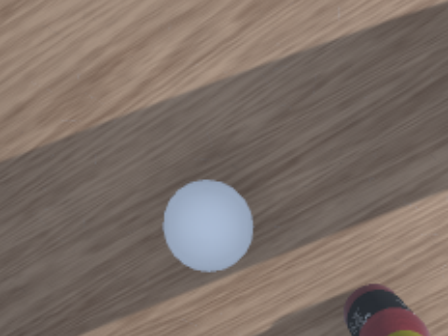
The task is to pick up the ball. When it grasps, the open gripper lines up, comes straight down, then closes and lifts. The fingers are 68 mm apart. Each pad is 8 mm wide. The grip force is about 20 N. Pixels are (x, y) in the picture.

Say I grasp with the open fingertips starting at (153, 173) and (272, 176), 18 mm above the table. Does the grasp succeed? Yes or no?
No
